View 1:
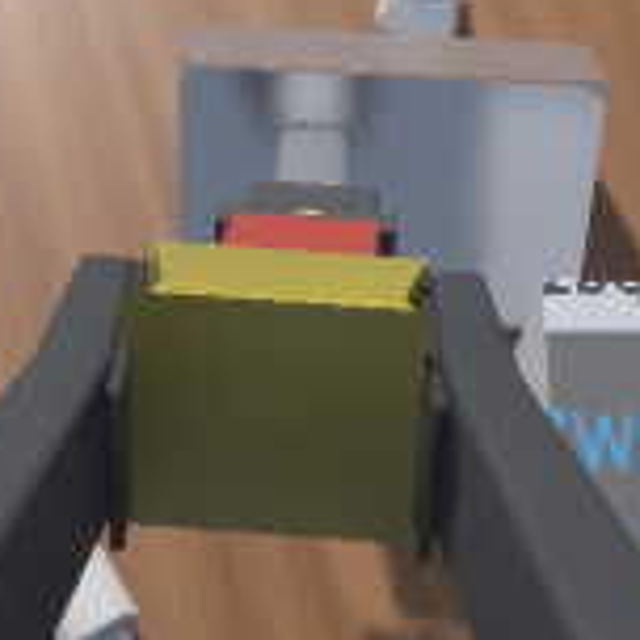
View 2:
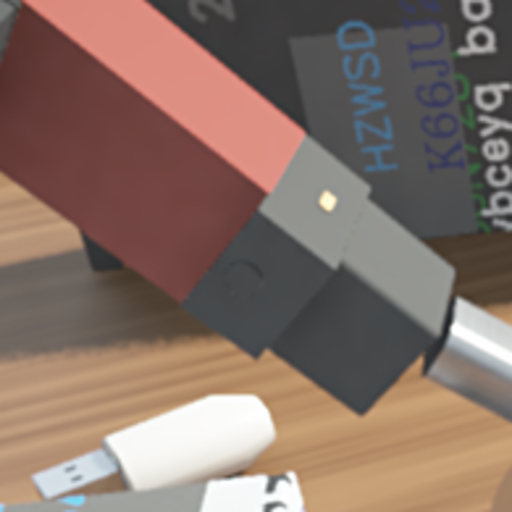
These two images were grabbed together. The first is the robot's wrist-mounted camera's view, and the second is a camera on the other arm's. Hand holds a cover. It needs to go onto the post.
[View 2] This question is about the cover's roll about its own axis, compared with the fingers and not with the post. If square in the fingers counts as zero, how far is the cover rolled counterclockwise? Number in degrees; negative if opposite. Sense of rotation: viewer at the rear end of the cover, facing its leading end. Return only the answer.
0
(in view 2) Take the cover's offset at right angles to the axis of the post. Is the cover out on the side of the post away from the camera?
Yes
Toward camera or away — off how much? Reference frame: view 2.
1.2 mm away from the camera.
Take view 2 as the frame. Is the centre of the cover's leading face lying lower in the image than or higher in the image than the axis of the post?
lower
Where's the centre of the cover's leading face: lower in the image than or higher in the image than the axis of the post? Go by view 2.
lower
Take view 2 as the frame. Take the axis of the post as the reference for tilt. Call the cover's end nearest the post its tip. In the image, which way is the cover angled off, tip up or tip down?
Tip down
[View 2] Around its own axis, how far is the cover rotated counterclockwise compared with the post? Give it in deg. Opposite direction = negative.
0
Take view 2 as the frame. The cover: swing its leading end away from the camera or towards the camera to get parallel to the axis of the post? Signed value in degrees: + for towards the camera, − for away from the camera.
1
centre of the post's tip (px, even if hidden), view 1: (313, 210)
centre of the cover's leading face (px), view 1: (313, 233)
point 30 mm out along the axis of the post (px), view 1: (313, 298)
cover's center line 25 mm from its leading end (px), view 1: (302, 280)
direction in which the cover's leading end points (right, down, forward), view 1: [0.04, -0.35, 0.94]
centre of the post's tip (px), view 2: (438, 336)
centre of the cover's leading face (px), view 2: (409, 342)
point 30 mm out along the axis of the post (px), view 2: (216, 219)
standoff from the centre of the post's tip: 2.7 mm
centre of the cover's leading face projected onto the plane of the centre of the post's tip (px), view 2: (428, 352)
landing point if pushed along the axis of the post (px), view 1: (313, 226)
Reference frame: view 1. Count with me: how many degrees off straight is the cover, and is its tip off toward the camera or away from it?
10 degrees, away from the camera.
